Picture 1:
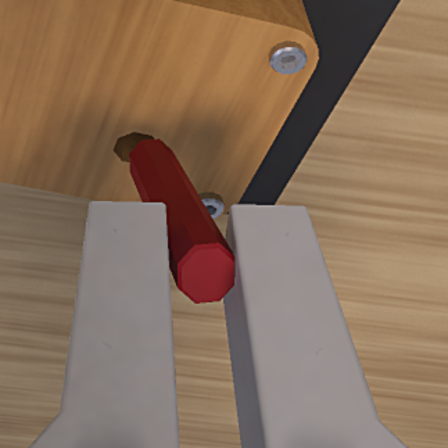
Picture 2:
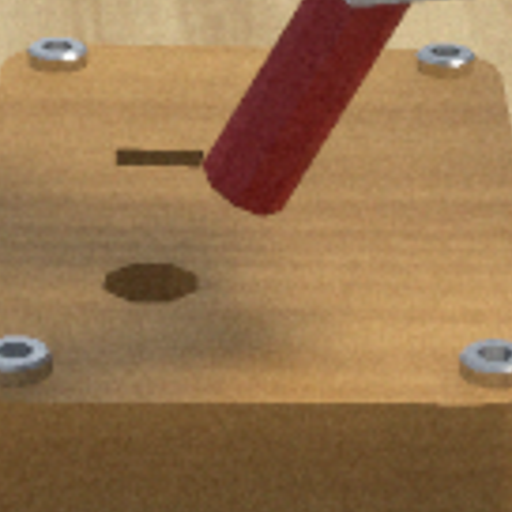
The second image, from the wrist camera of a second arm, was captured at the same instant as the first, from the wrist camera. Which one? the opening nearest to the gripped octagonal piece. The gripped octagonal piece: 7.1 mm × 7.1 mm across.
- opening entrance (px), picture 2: (151, 282)
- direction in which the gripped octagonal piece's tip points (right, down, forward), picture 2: [-0.53, 0.74, 0.42]
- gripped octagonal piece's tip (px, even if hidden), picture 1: (150, 159)
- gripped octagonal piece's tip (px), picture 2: (239, 191)
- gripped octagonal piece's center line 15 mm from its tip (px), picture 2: (329, 45)
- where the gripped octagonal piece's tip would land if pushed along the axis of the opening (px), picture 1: (148, 120)
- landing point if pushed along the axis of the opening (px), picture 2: (239, 283)

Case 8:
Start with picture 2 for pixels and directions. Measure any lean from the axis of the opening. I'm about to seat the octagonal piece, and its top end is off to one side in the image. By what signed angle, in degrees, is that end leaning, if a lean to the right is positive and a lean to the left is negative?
29°

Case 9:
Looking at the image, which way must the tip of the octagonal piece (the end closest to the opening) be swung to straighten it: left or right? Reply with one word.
right
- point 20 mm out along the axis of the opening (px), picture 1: (139, 252)

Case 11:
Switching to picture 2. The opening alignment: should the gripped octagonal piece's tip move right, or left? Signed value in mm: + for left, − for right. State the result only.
+7.4

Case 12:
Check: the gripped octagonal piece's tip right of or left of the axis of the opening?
right
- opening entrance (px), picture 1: (136, 148)
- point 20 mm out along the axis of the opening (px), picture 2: (147, 57)

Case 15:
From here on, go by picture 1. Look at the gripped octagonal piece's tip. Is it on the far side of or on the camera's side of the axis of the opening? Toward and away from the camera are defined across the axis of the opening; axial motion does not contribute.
camera's side

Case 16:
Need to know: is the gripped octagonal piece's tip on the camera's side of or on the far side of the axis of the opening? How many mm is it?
camera's side, 7.1 mm

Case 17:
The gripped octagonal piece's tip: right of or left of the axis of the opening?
right

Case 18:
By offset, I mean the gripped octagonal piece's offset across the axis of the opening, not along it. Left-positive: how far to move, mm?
2.2 mm
